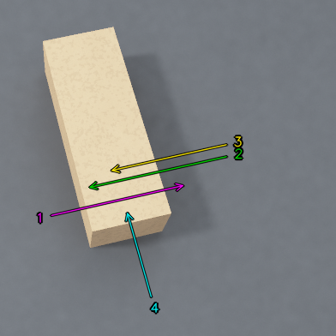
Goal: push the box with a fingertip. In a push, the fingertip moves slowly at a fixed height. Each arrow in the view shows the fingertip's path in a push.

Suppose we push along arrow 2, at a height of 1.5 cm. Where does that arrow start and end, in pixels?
From (226, 156) to (90, 187)

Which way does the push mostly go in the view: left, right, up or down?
left

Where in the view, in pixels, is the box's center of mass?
(101, 135)

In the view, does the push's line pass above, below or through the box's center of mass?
Below it

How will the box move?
It slides, and turns clockwise by about 40° (seen from above).
